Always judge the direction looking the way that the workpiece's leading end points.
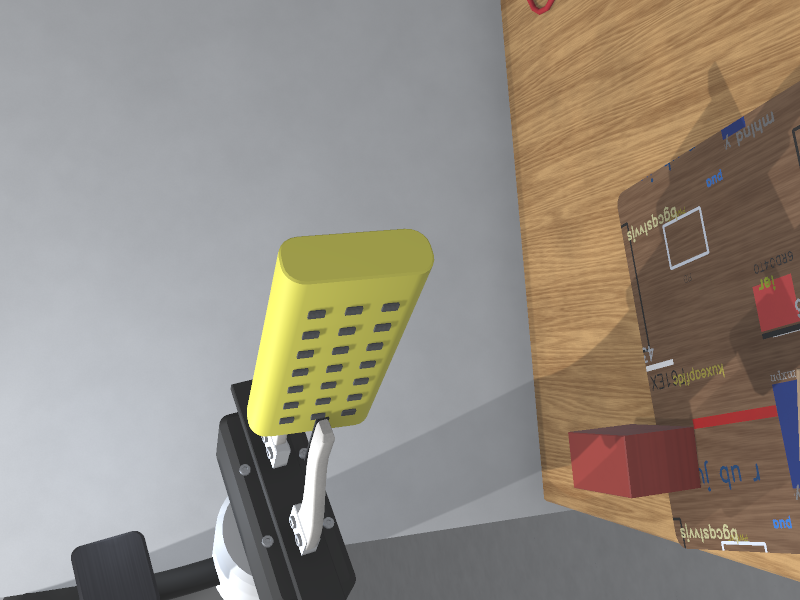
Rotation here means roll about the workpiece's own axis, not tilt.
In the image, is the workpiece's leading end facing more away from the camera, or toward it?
toward
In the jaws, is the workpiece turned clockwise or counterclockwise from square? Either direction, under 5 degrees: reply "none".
counterclockwise
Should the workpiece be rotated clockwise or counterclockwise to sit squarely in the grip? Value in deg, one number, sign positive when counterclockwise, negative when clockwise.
-7
